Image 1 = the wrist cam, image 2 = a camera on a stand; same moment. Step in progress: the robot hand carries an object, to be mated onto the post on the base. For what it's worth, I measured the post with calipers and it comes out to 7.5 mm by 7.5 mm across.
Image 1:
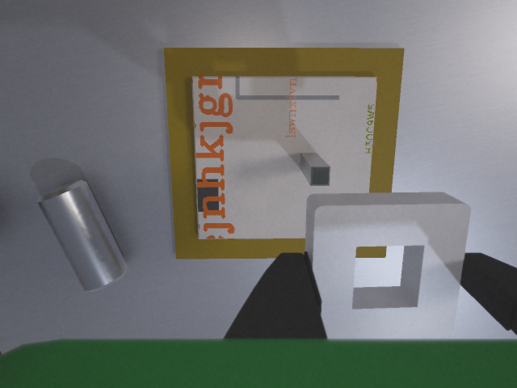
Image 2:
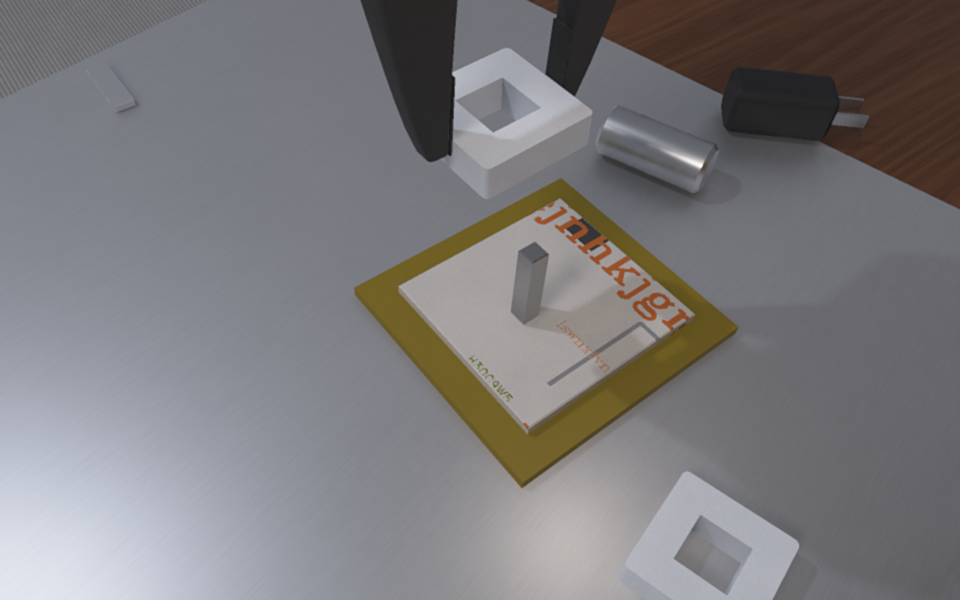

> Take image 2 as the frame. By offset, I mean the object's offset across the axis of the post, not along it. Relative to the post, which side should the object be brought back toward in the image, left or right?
Right
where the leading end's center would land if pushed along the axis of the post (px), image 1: (340, 212)
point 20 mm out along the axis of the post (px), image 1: (330, 189)
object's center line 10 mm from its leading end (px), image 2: (497, 108)
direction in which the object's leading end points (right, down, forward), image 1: [-0.06, -0.26, 0.96]
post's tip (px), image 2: (533, 251)
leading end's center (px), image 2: (496, 135)
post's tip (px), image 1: (320, 176)
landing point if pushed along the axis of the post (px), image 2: (488, 236)

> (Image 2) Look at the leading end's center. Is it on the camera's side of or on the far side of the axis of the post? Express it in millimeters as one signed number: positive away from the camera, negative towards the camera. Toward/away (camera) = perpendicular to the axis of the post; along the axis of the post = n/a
+5

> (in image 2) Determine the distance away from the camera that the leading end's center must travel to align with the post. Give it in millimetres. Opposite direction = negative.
-5
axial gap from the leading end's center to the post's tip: 44 mm
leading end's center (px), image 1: (372, 259)
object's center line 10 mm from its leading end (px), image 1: (385, 274)
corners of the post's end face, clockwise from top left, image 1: (312, 168), (329, 168), (328, 184), (312, 184)

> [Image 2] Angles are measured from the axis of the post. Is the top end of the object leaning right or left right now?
Left

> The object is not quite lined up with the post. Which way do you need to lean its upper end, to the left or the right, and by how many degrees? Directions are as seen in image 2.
To the right, 2°

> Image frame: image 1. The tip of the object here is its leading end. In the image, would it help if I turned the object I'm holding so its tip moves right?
Yes
